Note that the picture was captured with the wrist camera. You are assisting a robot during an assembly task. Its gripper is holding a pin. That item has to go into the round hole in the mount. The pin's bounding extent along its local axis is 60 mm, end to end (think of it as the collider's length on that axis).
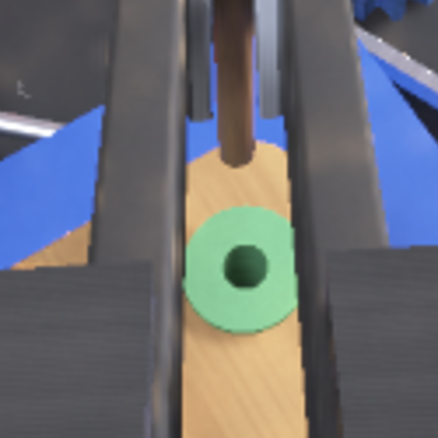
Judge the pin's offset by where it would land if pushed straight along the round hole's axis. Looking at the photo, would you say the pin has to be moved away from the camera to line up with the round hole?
No
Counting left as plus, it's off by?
0.8 mm
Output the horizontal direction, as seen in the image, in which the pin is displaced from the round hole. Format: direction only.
left
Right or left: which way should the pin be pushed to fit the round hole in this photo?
It should be pushed to the right.
